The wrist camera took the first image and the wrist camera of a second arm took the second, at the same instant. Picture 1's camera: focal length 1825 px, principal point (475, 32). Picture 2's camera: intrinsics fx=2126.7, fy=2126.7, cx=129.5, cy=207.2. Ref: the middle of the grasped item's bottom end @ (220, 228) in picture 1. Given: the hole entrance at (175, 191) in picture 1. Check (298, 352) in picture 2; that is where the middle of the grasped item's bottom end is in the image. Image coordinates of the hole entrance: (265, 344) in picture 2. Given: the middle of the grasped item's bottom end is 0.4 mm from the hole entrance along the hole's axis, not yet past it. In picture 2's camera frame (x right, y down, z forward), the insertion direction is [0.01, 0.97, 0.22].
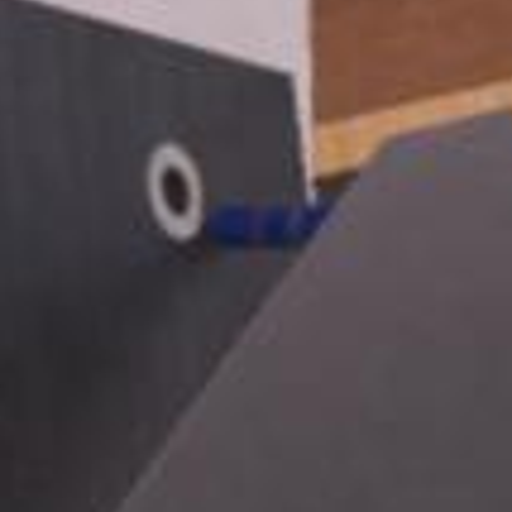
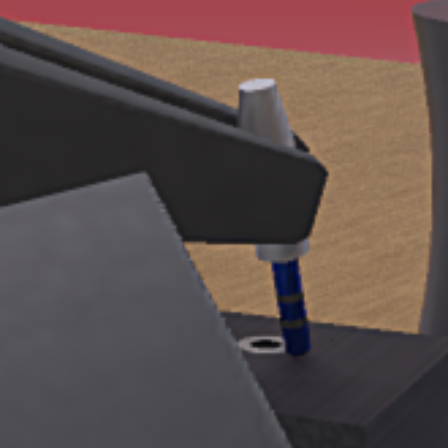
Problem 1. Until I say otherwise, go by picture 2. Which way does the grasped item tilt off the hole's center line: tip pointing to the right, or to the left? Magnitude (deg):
right, 9°
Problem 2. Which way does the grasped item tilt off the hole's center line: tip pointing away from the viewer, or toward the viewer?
away
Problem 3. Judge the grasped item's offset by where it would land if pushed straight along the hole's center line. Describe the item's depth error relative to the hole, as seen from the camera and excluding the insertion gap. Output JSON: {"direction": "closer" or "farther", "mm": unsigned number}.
{"direction": "closer", "mm": 5}
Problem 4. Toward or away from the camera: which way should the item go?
Away from the camera
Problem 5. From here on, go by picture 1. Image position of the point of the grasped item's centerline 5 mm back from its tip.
(271, 227)
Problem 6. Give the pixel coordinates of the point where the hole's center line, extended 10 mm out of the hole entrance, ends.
(286, 165)
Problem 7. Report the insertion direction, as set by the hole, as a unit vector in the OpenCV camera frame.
[-0.91, 0.23, 0.35]
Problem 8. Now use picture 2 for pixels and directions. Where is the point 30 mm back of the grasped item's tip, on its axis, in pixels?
(264, 132)
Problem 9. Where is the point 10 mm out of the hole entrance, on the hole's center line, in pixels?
(266, 270)
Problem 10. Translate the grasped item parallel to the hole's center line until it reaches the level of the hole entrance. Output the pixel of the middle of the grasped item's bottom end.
(298, 355)
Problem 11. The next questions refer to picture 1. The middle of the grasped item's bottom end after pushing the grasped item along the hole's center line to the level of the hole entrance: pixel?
(216, 229)
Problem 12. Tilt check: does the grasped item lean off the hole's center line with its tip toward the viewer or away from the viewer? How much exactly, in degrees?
away, 7°
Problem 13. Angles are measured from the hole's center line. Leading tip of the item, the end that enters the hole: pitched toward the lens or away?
Away
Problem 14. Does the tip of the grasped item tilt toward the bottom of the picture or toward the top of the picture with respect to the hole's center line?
up
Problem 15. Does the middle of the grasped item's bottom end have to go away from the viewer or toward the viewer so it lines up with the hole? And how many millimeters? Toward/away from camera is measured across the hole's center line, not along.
toward, 5 mm
